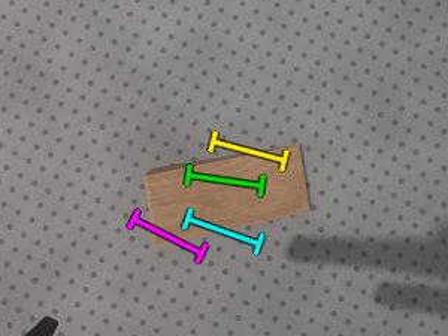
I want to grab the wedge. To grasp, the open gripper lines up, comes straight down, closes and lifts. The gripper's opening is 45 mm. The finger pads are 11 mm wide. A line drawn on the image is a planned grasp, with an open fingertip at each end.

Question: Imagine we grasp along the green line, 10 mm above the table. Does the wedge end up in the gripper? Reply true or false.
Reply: false
